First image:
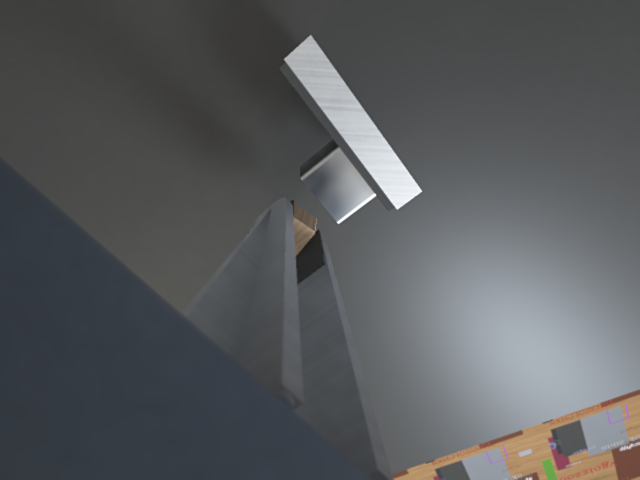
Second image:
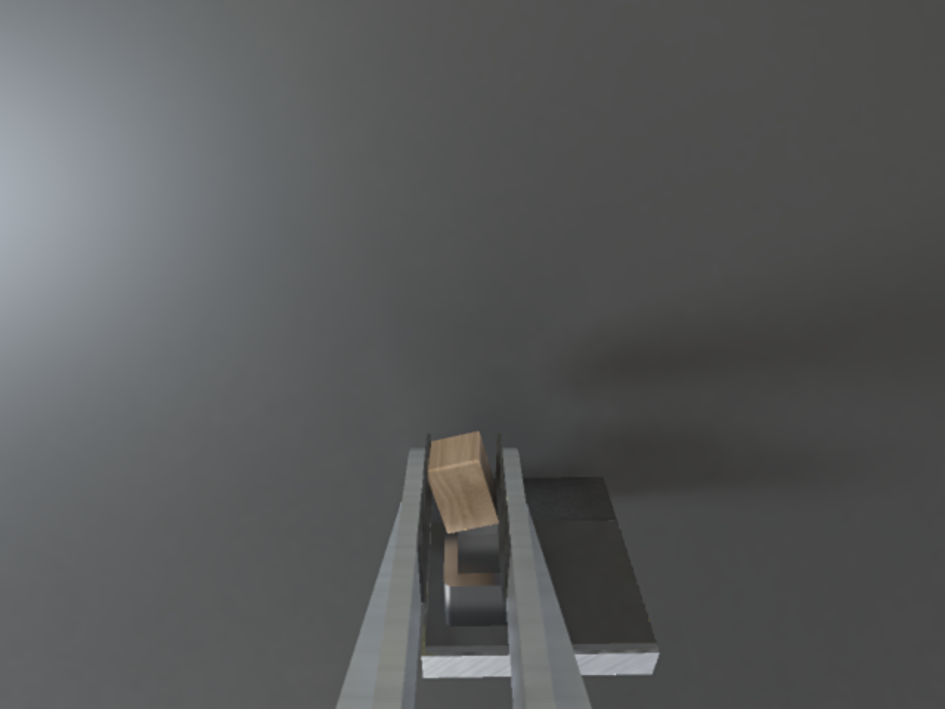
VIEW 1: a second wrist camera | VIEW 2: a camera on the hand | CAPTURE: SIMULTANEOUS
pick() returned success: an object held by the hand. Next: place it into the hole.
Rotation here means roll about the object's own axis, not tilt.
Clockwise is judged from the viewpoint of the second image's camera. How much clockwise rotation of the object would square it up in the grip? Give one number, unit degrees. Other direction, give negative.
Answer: -1

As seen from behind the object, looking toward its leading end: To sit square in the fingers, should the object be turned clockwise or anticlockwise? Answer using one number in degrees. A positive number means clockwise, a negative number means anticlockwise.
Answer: -1
